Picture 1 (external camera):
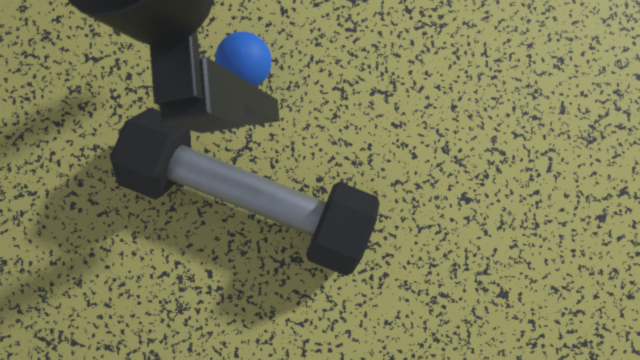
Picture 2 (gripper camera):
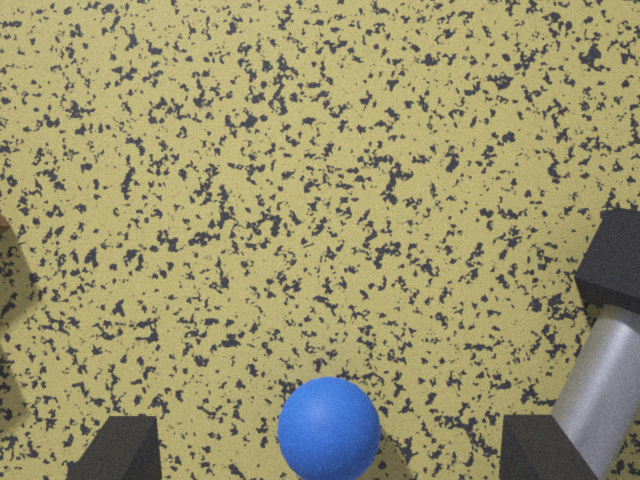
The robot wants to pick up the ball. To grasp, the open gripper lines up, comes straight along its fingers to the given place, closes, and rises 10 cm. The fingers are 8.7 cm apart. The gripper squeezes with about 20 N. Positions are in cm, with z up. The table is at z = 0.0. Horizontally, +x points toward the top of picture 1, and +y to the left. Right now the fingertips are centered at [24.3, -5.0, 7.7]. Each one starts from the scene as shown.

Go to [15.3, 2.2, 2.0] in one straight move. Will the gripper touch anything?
Yes.

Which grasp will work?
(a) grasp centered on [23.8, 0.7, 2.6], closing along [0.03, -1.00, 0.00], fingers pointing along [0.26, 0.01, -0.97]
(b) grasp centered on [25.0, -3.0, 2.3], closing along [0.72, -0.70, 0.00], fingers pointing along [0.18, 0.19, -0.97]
(b)

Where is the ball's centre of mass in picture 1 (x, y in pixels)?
[243, 60]
